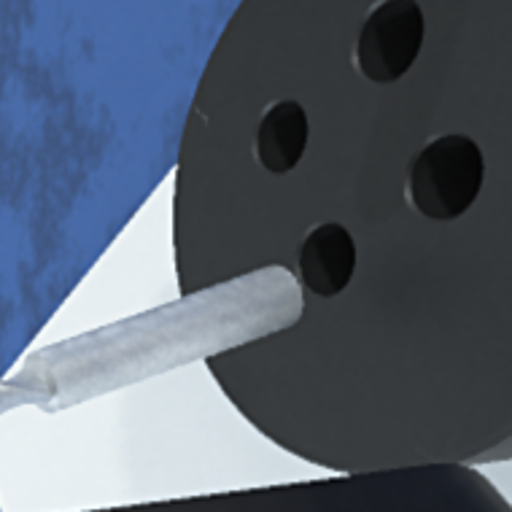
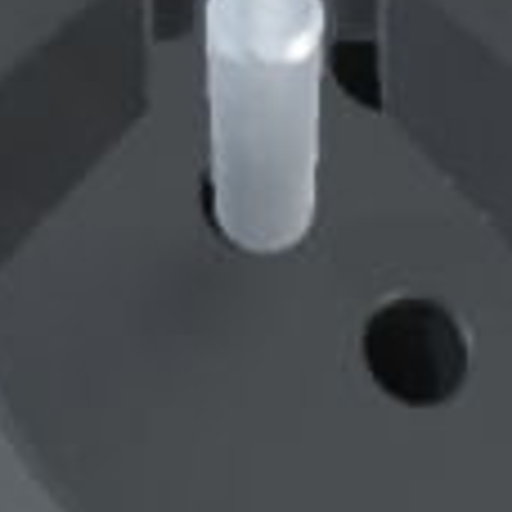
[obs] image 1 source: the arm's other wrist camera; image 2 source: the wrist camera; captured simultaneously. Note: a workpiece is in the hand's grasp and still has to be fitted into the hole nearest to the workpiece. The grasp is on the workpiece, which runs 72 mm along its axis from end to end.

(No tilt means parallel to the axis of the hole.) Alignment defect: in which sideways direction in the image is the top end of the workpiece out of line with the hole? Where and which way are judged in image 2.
Left
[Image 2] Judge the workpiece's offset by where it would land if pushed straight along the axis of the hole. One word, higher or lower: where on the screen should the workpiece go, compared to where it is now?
higher
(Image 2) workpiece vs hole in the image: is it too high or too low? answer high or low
low
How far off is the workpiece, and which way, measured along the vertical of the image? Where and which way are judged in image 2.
5.0 mm toward the bottom
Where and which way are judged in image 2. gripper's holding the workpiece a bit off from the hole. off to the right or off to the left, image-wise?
to the left
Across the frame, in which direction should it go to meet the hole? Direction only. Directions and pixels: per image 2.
right
